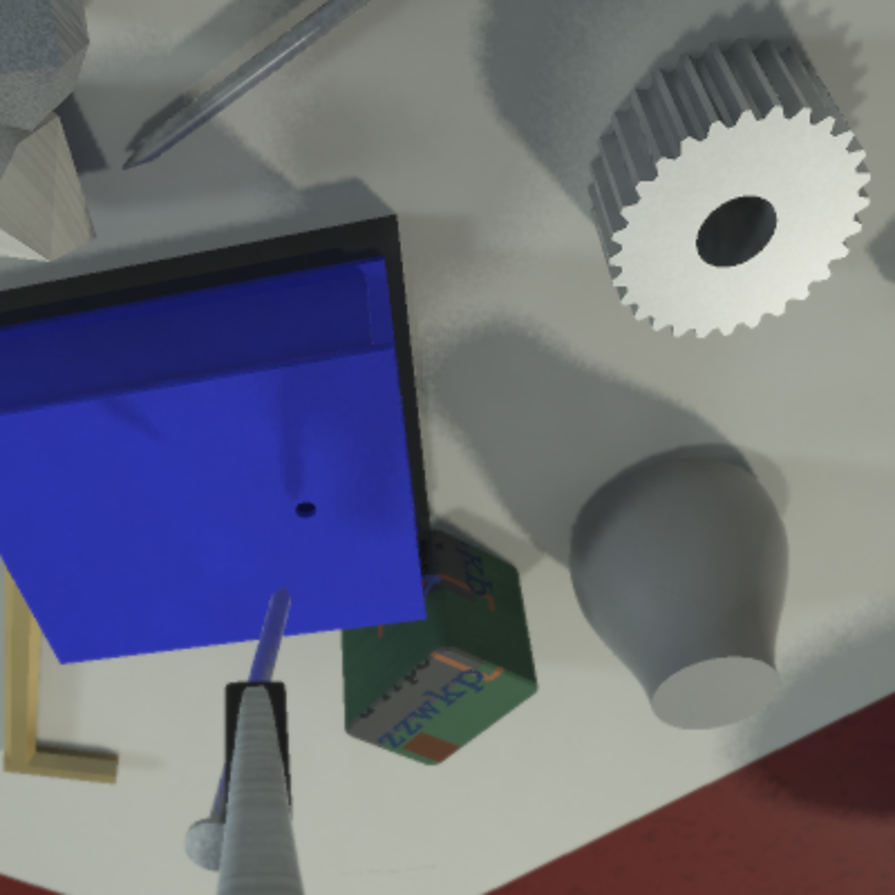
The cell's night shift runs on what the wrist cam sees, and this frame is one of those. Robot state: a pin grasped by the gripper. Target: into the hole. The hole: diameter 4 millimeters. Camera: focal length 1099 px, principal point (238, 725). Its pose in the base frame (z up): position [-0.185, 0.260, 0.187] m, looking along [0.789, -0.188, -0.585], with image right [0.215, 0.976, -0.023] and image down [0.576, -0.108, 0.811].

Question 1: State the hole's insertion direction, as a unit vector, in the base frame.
[0.00, 0.00, -1.00]

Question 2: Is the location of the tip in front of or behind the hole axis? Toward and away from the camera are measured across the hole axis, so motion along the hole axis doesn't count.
behind

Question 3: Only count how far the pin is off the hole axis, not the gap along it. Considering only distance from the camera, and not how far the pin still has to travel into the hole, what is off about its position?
It is too far from the camera

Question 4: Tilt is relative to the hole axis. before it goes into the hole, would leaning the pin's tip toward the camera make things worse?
no

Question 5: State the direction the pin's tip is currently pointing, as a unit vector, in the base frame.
[0.36, 0.06, -0.93]

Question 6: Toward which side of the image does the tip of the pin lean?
Right

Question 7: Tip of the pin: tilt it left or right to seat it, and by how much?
Left by 7°

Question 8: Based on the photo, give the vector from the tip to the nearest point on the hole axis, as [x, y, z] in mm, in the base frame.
[-0.3, 4.1, 0.0]

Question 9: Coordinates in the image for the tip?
(284, 586)

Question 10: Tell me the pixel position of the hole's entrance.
(305, 510)

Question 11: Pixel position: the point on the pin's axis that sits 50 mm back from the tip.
(242, 746)

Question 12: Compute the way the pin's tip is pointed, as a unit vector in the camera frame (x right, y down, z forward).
[0.16, -0.56, 0.82]

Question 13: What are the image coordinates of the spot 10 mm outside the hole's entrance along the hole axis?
(306, 548)

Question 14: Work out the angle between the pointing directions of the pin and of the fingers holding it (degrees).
14°

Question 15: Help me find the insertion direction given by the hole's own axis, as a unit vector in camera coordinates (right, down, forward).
[0.02, -0.81, 0.59]

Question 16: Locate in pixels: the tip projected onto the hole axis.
(307, 581)

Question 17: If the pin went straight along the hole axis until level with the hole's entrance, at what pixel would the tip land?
(284, 514)
